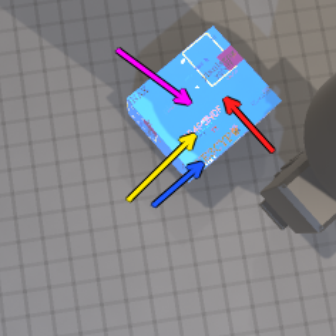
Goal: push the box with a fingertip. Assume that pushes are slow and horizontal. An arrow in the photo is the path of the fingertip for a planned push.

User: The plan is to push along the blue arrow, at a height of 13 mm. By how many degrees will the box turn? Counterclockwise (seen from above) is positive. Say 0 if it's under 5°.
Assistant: 23
